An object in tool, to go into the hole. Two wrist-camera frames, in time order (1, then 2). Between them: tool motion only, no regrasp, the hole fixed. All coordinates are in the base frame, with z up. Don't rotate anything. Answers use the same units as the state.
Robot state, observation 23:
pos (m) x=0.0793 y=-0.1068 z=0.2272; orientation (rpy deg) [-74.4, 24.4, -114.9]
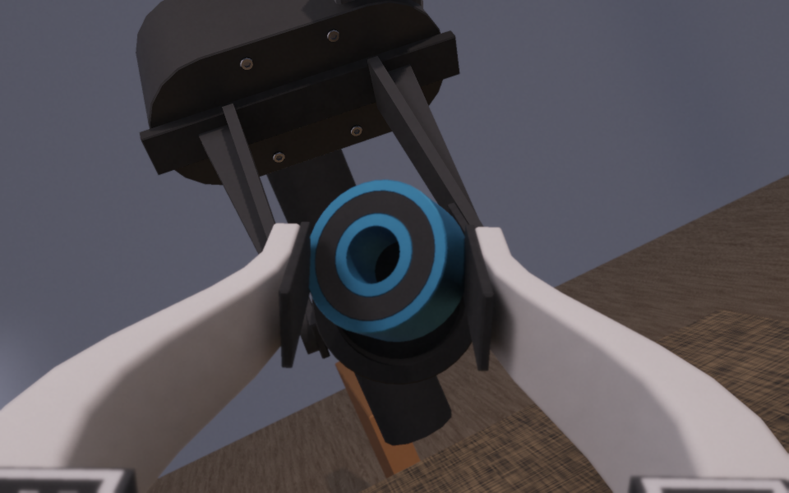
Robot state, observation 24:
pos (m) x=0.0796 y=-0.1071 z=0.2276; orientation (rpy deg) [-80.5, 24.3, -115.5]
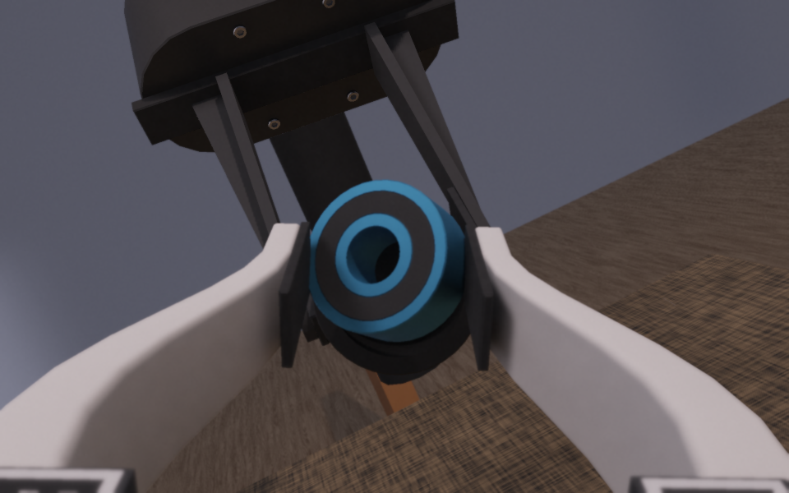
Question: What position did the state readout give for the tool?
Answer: x=0.0796 y=-0.1071 z=0.2276
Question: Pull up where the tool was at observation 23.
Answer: x=0.0793 y=-0.1068 z=0.2272
